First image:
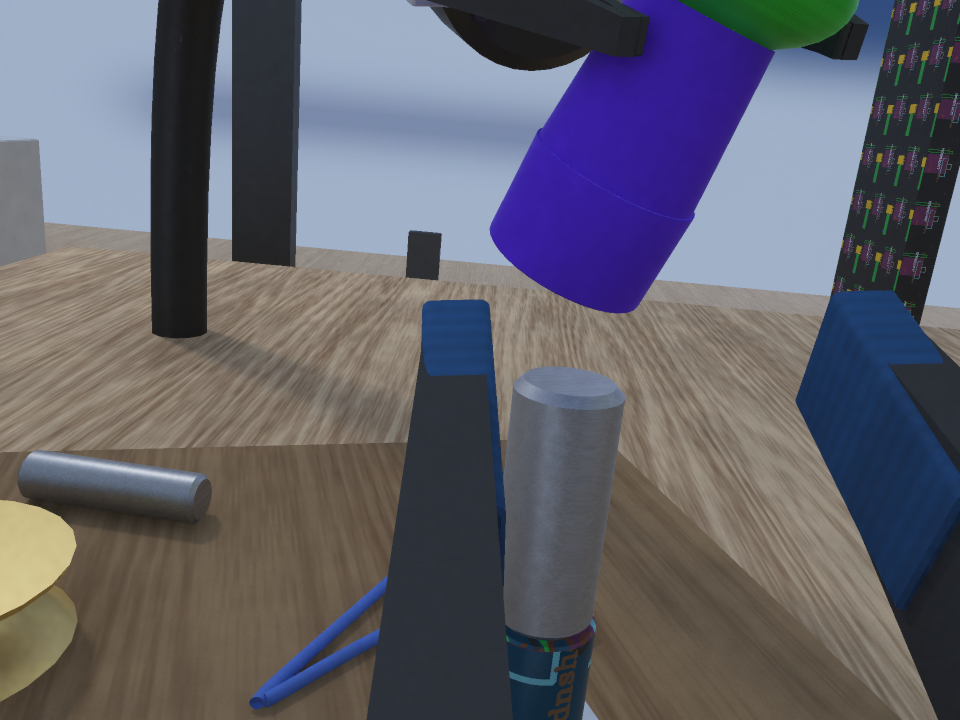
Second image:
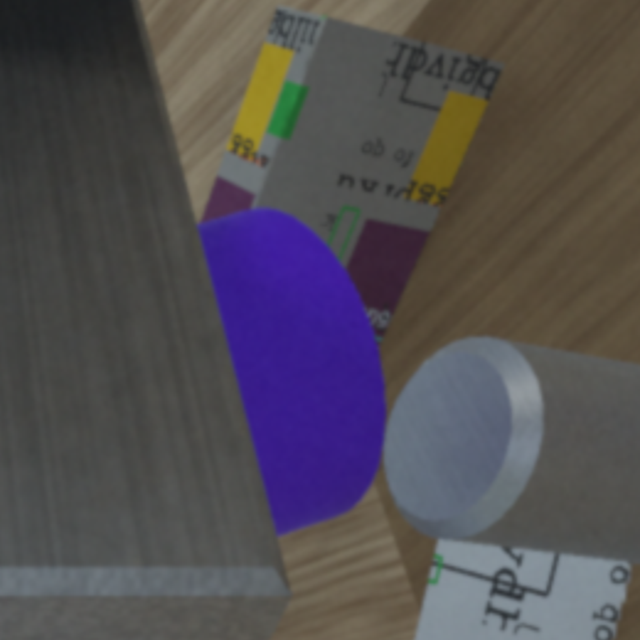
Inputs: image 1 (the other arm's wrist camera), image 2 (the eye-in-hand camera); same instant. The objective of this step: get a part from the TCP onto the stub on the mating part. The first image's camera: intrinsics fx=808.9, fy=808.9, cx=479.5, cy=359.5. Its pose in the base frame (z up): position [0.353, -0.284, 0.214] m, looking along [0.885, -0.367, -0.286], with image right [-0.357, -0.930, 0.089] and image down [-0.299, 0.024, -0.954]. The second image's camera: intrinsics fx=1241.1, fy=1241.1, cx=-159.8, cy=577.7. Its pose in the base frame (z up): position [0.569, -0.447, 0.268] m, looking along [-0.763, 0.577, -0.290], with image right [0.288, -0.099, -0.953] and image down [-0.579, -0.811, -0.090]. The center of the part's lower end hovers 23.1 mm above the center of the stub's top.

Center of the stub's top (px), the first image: (570, 380)
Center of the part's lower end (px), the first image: (564, 264)
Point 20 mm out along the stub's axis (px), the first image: (582, 284)
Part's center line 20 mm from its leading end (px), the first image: (614, 175)
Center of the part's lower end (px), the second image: (284, 366)
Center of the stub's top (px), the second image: (443, 436)
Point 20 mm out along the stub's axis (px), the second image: (292, 413)
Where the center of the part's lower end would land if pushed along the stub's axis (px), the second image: (461, 395)
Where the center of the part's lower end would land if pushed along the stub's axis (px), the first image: (551, 374)
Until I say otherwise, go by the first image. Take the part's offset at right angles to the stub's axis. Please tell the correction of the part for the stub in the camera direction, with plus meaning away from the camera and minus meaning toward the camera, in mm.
-2.7 mm
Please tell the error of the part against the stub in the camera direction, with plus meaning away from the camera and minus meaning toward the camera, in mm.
+2.7 mm
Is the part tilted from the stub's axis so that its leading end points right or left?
Left
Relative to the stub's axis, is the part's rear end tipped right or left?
Right
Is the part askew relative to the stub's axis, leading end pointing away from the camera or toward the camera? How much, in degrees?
Away, 11 degrees
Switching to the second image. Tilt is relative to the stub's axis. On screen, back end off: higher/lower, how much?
Lower, 24°
